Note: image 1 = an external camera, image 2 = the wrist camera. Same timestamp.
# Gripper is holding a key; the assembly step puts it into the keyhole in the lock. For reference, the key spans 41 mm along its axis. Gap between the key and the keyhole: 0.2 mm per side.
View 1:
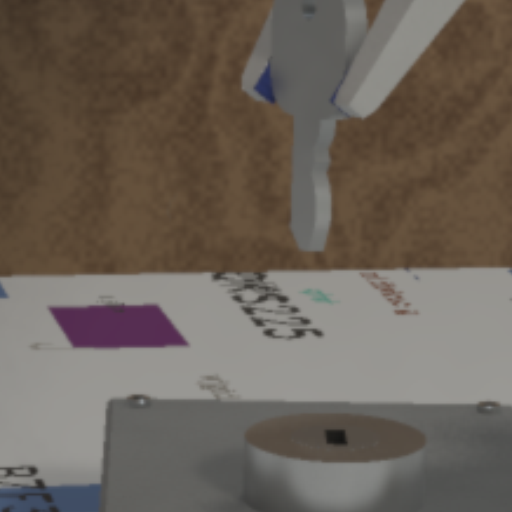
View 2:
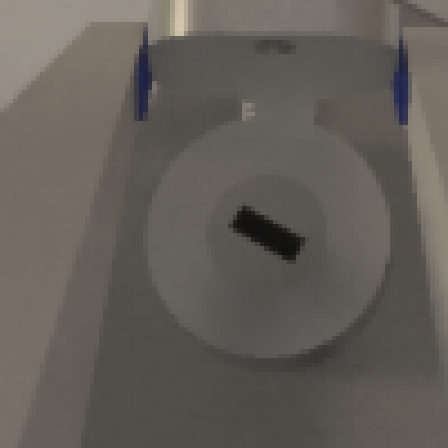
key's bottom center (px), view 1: (311, 250)
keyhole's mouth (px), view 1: (335, 437)
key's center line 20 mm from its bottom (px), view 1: (315, 119)
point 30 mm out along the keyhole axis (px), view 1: (342, 249)
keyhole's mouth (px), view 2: (267, 233)
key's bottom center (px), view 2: (271, 129)
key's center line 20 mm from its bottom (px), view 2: (272, 79)
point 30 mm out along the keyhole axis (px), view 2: (245, 166)
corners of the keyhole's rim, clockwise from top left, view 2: (243, 204), (306, 240), (292, 264), (228, 227)
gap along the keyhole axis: 30 mm
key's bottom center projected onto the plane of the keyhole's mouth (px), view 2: (290, 200)
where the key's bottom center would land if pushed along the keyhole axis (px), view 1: (305, 436)

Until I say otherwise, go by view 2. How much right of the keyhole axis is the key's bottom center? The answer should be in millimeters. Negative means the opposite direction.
3

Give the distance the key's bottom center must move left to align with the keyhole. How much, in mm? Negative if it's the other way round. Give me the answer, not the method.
3

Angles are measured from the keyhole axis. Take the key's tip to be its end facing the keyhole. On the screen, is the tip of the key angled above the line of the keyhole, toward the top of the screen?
Yes

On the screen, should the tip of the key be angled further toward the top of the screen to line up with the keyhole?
No

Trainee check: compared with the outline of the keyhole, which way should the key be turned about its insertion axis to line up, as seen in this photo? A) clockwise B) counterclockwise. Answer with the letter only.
A

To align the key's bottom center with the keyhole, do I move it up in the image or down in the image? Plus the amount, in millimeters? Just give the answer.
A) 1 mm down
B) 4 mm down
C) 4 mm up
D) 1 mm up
B

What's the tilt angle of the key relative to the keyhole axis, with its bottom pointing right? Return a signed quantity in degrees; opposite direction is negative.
-4

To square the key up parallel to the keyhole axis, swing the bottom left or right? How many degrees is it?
4 degrees right

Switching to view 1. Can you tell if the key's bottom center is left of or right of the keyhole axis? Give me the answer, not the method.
left

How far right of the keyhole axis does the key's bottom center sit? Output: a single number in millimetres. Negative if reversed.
-5
